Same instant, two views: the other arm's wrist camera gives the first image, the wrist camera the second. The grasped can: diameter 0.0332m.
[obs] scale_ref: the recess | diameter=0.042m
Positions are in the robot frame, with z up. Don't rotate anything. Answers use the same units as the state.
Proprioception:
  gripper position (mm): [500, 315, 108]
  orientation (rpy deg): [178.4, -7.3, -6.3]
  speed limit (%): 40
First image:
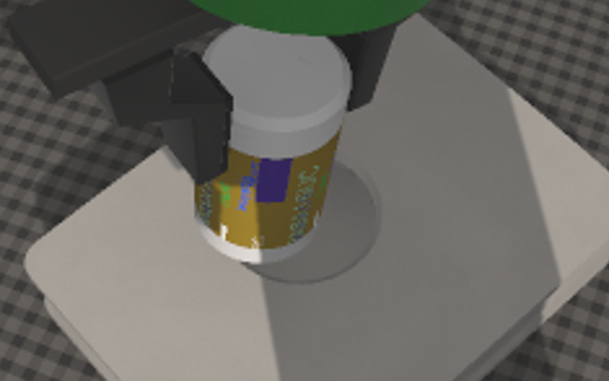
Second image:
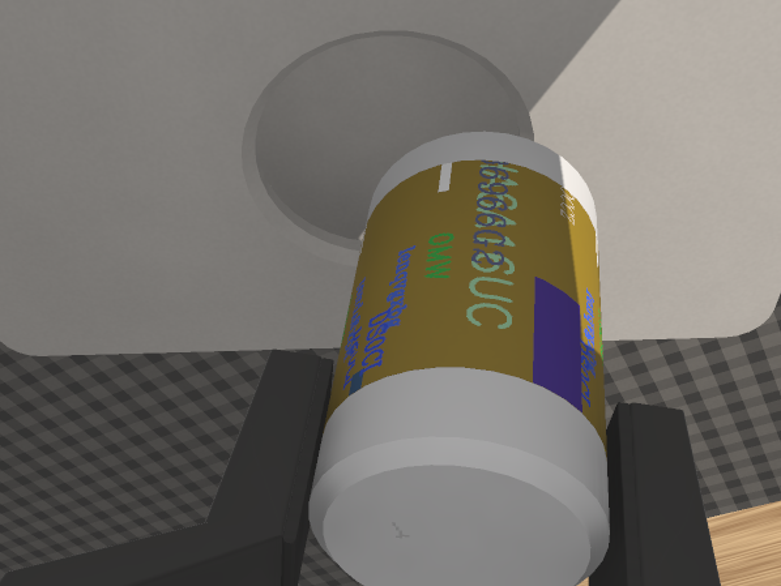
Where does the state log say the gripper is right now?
[500, 315, 108]

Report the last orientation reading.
[178.4, -7.3, -6.3]

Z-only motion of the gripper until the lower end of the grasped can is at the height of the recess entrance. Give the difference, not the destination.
[0, 0, -13]
